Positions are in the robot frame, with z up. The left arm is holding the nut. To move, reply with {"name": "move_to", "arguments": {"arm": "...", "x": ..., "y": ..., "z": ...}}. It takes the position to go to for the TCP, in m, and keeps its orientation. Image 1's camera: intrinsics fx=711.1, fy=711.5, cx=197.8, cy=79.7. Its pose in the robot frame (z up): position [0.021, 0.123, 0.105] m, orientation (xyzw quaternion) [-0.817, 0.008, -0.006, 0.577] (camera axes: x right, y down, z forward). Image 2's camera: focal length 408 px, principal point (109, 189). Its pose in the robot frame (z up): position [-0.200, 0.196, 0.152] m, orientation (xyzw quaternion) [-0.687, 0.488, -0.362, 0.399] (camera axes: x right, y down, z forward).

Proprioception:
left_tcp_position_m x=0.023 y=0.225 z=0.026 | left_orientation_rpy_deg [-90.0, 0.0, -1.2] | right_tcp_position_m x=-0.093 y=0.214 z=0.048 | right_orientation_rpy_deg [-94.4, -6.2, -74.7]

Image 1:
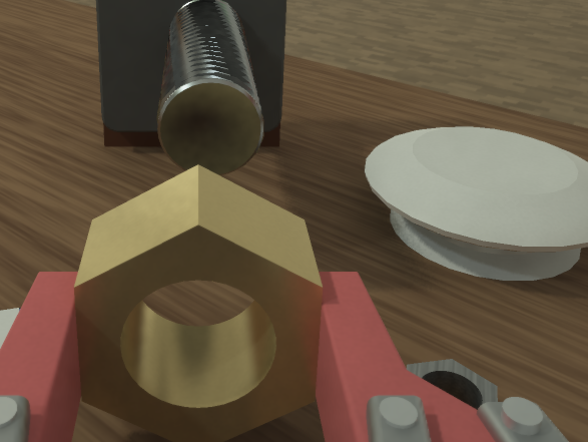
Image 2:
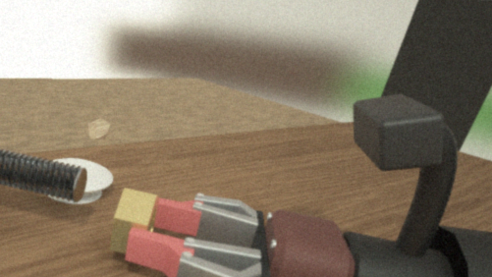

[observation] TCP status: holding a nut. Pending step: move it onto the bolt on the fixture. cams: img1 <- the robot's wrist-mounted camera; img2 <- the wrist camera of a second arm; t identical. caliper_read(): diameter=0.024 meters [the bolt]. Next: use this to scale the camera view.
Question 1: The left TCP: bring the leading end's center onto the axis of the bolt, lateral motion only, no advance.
{"name": "move_to", "arguments": {"arm": "left", "x": 0.026, "y": 0.225, "z": 0.042}}
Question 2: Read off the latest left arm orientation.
[-90.0, 0.0, -1.2]
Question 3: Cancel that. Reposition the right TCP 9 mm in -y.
{"name": "move_to", "arguments": {"arm": "right", "x": -0.093, "y": 0.205, "z": 0.048}}
